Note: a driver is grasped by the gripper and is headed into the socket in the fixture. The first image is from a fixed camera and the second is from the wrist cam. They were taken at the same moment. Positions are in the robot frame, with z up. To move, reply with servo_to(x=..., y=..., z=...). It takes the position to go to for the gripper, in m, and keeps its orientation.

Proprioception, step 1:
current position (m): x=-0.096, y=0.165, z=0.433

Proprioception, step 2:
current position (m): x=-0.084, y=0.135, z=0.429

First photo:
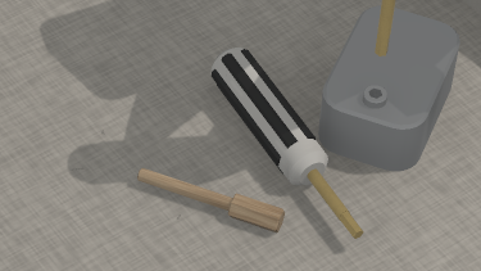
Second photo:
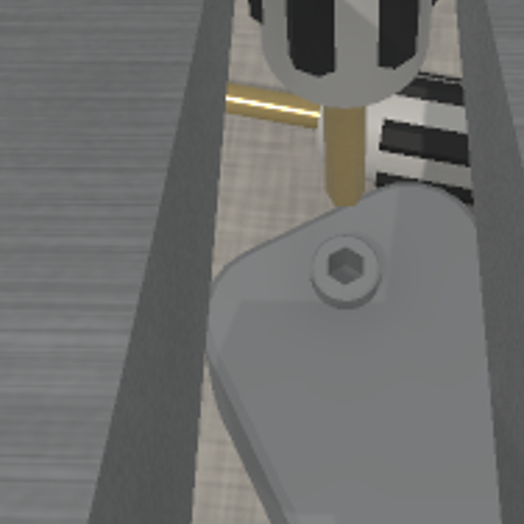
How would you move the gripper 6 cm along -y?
servo_to(x=-0.084, y=0.075, z=0.429)
